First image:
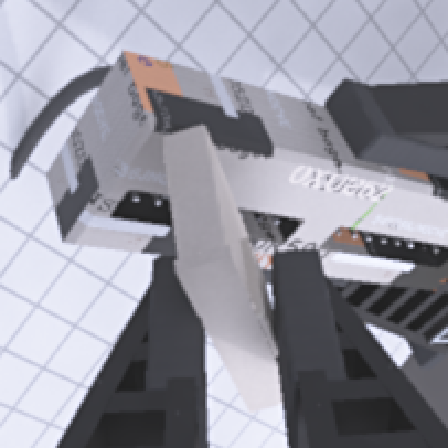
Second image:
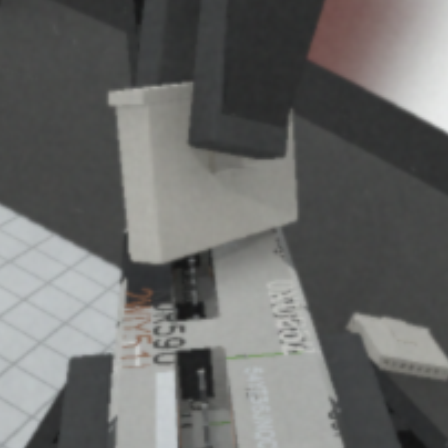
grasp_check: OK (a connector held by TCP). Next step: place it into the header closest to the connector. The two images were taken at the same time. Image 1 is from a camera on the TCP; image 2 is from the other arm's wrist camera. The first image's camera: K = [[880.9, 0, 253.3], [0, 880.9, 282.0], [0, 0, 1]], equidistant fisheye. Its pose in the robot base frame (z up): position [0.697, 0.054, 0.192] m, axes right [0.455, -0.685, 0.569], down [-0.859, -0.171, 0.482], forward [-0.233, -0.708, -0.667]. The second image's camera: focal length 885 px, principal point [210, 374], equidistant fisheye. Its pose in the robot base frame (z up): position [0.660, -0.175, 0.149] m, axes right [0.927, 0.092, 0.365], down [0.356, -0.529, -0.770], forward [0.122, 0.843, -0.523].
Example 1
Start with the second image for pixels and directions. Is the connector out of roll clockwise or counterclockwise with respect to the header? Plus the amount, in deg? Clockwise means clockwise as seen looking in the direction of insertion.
Clockwise, 42°

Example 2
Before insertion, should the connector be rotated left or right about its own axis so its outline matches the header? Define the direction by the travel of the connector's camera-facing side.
Right

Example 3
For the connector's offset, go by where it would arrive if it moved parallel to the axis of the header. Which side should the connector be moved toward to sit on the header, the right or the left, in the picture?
left

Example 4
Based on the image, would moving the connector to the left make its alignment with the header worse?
No

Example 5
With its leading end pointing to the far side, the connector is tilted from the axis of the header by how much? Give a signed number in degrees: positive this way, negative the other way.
-11

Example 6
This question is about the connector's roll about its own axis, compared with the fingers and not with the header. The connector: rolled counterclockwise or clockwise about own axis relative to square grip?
Counterclockwise

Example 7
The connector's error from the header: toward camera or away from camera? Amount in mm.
Away from camera, 4 mm.
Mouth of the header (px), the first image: [213, 218]
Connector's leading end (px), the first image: [216, 210]
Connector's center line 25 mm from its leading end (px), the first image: [240, 337]
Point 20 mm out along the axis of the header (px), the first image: [251, 317]
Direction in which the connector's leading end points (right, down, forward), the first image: [-0.16, -0.77, 0.62]
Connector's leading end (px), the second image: [220, 239]
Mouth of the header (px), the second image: [192, 267]
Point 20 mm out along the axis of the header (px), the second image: [182, 152]
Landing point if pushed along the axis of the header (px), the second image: [221, 255]
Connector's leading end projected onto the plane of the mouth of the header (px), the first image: [210, 195]

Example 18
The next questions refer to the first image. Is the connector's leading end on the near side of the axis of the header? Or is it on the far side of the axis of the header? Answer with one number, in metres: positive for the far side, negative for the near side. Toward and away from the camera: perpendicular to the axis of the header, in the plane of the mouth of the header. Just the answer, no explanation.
-0.006

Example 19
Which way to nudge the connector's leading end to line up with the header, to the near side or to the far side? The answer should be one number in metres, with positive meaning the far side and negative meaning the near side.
0.006

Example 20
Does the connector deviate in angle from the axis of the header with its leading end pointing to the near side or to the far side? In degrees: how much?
Far side, 8°

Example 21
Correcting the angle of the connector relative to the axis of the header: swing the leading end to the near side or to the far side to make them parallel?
Near side
